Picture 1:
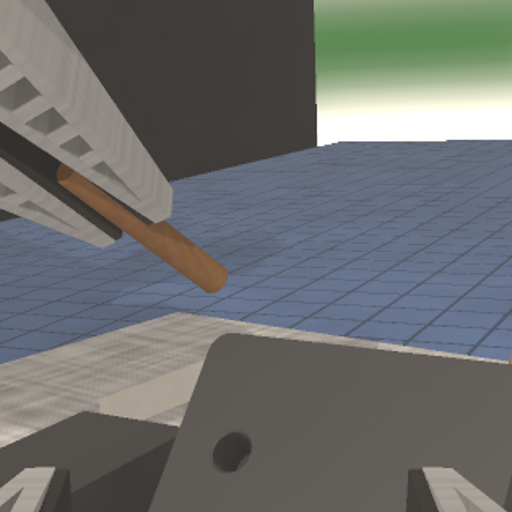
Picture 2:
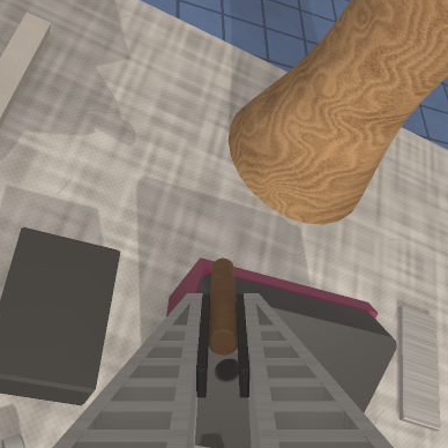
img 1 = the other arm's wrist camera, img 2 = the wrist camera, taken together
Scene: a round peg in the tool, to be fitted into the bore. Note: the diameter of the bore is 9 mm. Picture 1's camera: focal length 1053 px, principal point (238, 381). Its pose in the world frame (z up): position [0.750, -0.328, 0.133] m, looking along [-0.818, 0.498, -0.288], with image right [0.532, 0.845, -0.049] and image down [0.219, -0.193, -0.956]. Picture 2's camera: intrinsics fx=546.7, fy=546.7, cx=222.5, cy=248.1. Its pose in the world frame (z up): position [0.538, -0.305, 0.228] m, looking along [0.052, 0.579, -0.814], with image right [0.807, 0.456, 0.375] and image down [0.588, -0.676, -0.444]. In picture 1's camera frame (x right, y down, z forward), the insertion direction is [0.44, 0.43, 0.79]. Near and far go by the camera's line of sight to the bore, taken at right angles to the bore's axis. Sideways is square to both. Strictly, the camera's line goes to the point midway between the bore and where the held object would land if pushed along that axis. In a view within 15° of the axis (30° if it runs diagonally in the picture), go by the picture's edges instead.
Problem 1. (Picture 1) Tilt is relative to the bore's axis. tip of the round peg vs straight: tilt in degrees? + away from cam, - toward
-8°
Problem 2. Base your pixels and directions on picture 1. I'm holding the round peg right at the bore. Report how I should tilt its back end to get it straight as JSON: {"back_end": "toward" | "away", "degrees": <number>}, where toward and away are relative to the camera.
{"back_end": "toward", "degrees": 8}
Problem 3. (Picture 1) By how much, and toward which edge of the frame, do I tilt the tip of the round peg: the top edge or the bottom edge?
7° toward the bottom edge
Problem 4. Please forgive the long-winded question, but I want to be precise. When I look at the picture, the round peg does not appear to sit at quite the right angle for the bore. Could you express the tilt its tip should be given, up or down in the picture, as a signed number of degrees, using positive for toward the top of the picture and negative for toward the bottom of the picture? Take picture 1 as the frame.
-7°
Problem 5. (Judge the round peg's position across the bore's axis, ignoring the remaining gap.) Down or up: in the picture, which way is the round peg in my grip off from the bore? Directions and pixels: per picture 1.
up
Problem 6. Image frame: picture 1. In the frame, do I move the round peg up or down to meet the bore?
down
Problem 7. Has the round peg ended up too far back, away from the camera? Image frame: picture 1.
Yes
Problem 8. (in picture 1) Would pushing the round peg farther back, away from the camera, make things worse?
Yes
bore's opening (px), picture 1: (230, 451)
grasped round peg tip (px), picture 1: (217, 280)
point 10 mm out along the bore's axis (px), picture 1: (208, 432)
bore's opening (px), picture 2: (228, 370)
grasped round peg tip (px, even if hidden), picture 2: (223, 267)
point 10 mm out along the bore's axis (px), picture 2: (234, 387)
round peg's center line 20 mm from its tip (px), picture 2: (223, 295)
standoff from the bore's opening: 0.38 cm
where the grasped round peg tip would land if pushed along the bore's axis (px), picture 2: (220, 263)
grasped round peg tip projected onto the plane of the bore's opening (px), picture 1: (224, 289)
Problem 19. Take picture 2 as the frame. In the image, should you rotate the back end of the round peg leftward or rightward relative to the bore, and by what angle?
Rightward, 10°
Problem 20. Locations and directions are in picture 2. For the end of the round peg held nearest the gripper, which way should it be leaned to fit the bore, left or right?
right
